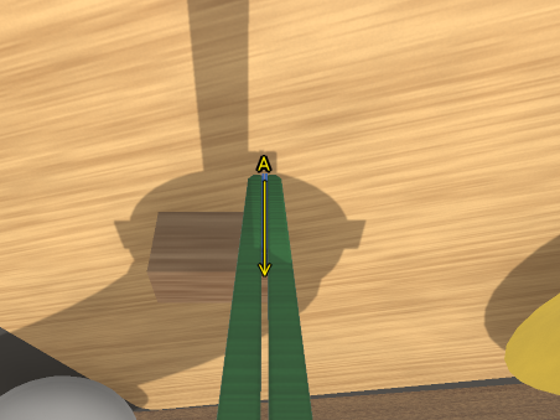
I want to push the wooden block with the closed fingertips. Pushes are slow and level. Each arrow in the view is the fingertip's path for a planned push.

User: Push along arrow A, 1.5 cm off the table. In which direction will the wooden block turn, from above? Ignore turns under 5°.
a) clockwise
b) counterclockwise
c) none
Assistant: a

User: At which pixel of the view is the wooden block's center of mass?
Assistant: (216, 257)

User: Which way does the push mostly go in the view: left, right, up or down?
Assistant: down

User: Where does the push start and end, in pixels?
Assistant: From (264, 181) to (264, 274)
